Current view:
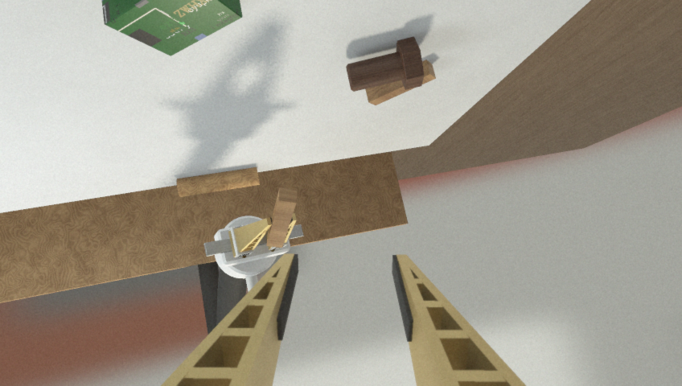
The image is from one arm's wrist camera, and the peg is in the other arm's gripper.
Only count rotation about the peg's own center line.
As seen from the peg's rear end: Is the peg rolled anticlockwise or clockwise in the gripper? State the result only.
Anticlockwise

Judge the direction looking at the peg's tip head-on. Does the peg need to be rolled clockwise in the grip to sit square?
No

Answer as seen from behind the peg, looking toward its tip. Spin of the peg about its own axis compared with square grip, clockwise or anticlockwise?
Anticlockwise

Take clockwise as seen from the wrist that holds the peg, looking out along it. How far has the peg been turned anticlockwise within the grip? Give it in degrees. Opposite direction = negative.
+22.5
